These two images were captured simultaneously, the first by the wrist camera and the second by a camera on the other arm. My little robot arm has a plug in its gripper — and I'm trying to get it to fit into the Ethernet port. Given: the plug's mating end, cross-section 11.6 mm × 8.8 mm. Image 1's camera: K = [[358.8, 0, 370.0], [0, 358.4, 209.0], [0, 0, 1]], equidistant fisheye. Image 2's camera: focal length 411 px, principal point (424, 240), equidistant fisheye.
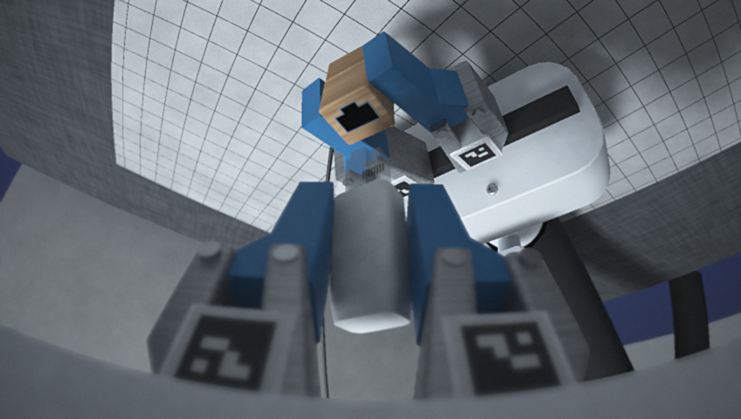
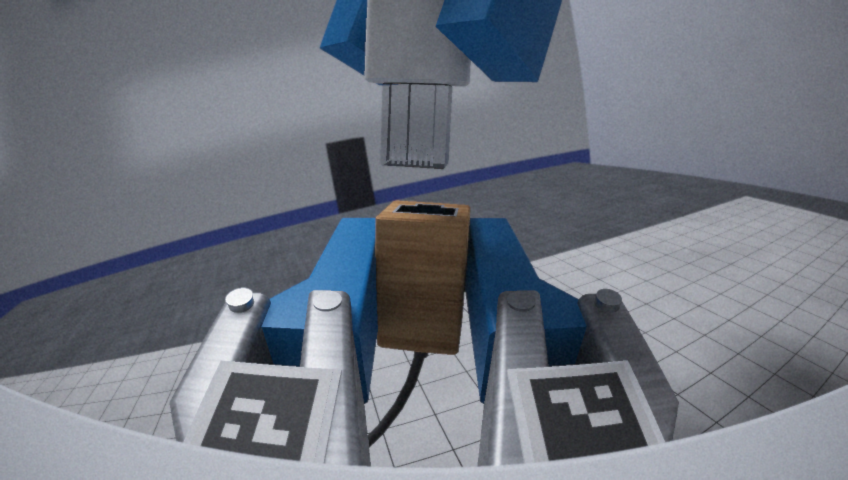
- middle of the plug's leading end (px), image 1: (367, 159)
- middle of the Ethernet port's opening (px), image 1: (357, 117)
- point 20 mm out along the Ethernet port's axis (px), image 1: (354, 163)
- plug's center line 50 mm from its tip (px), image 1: (372, 320)
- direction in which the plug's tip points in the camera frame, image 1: [-0.02, -0.82, 0.57]
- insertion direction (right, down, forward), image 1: [0.02, -0.80, 0.61]
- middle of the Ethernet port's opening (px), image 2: (426, 210)
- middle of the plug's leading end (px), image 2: (415, 164)
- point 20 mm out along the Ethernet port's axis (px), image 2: (429, 114)
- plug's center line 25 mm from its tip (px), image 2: (420, 29)
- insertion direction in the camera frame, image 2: [-0.03, 0.96, 0.29]
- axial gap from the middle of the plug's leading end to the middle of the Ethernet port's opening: 10.4 mm
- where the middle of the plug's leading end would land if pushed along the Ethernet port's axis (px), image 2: (413, 219)
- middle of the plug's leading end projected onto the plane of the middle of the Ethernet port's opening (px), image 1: (368, 137)

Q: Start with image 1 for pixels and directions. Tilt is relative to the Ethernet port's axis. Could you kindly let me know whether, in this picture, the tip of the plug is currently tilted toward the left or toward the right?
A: The tip is tilted toward the left.

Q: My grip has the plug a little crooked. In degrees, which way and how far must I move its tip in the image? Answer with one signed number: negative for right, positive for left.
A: -2.5°

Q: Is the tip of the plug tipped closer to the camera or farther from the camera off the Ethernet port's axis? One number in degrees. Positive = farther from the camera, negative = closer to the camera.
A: -2.0

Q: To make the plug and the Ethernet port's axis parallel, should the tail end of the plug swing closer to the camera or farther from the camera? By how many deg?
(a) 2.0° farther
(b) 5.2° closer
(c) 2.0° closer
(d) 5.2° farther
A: c

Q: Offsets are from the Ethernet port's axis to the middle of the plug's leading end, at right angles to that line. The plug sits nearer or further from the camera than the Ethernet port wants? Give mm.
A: Further, 7.8 mm.

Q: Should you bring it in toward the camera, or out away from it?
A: In toward the camera
